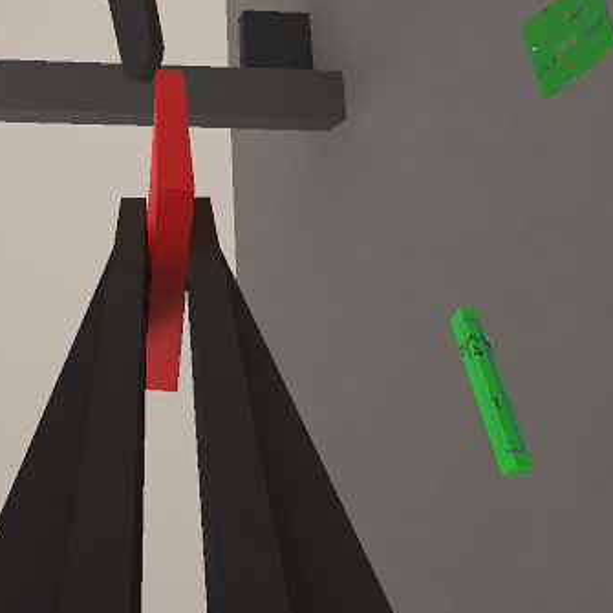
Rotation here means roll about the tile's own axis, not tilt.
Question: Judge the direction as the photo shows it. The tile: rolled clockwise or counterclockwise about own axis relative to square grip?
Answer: clockwise
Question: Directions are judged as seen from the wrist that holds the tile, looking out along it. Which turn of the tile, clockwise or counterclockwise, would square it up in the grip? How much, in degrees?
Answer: counterclockwise, 5°
